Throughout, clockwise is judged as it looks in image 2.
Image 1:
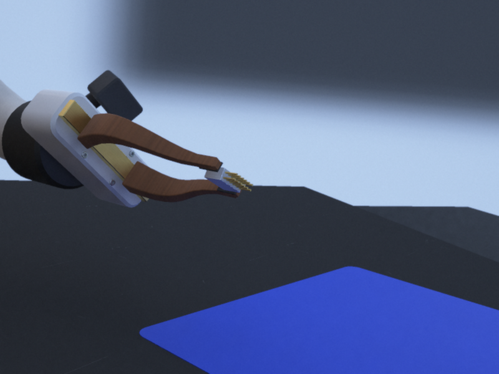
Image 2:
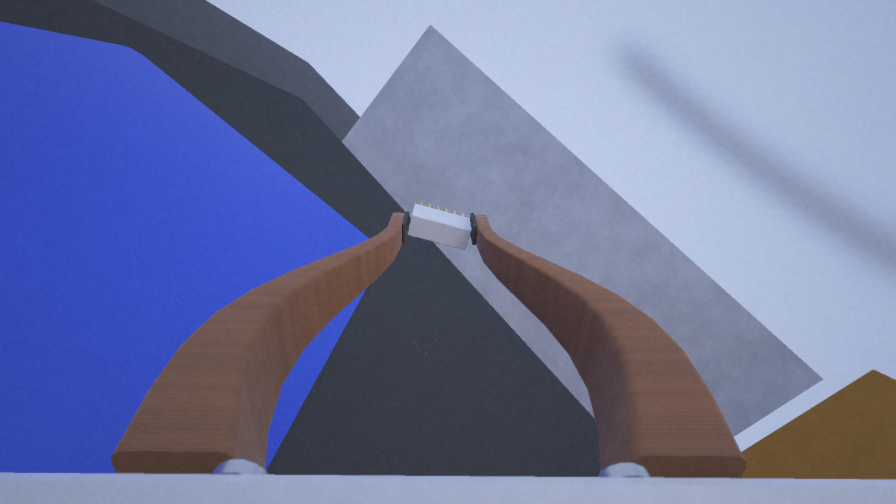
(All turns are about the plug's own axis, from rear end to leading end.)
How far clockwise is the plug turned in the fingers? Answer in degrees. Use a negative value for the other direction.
14

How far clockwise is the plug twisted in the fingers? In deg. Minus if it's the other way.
14
